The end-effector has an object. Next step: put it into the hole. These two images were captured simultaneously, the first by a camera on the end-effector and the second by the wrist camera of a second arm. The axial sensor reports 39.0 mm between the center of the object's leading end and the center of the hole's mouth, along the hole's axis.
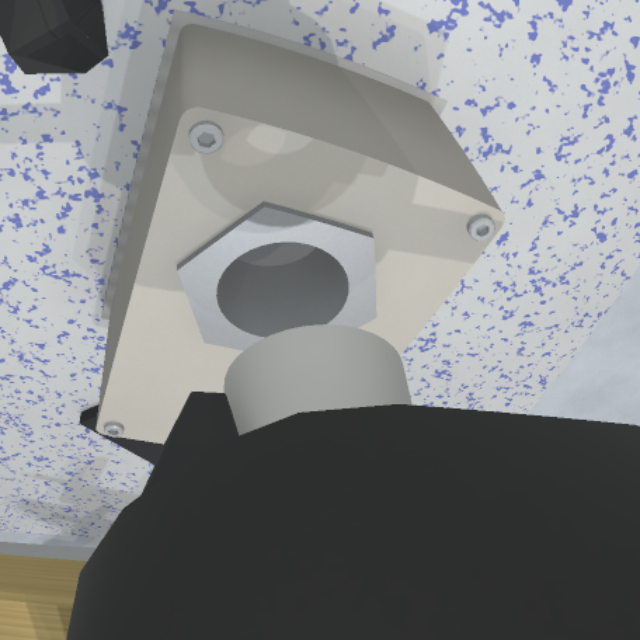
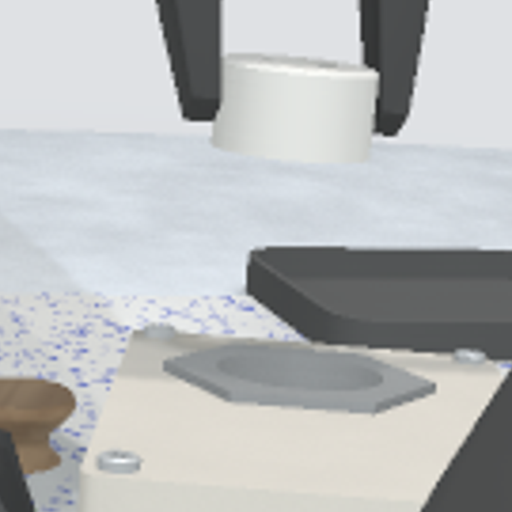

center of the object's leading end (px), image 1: [314, 383]
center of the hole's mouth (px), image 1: [283, 294]
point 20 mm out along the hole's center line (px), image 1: [292, 361]
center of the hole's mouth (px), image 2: [300, 371]
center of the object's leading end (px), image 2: [290, 150]
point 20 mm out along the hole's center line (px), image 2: [310, 264]
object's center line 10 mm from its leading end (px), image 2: [295, 98]
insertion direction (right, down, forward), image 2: [-0.10, 0.96, 0.24]
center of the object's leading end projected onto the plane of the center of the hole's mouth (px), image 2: [271, 351]
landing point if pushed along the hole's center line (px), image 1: [288, 235]

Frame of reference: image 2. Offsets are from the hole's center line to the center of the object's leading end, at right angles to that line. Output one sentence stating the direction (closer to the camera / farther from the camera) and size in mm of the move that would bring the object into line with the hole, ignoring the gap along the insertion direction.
Move it 16.4 mm closer to the camera.

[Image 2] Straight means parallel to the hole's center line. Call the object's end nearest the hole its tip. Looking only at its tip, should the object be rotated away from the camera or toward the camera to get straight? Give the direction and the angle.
Toward the camera, 2°

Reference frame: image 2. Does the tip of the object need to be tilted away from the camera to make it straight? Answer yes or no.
no
